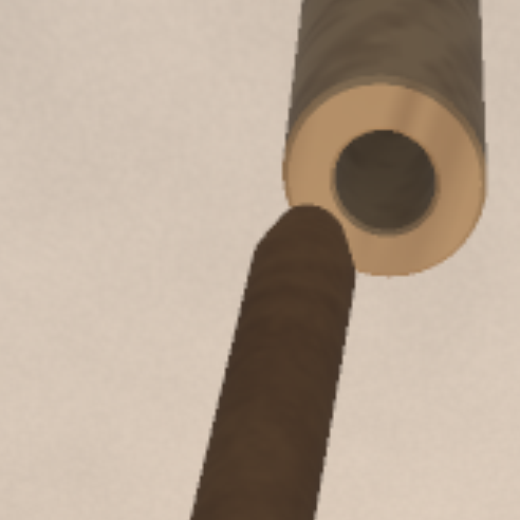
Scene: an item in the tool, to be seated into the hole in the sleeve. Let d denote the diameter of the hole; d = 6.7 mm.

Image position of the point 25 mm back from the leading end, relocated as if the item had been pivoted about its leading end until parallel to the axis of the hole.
[288, 474]
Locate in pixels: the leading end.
[310, 237]
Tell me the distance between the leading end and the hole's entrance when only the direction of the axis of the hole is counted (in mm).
12.2 mm
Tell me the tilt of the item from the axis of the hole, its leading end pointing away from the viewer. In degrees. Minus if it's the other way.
-4
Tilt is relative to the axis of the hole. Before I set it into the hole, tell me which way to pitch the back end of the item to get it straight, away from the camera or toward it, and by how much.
Toward the camera by 4°
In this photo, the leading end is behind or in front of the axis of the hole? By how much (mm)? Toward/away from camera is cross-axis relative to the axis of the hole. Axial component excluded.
in front, 1.9 mm
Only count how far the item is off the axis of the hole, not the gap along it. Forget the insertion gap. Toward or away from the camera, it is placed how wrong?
Too much toward the camera
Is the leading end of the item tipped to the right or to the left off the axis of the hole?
right
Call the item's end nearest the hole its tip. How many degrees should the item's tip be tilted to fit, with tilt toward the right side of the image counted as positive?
-4°
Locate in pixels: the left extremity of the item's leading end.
[275, 232]
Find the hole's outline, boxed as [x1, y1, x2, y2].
[334, 131, 435, 231]
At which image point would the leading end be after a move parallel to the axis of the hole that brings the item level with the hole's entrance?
[319, 145]
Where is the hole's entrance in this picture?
[385, 182]
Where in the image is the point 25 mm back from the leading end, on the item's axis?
[257, 499]
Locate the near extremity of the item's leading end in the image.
[312, 204]
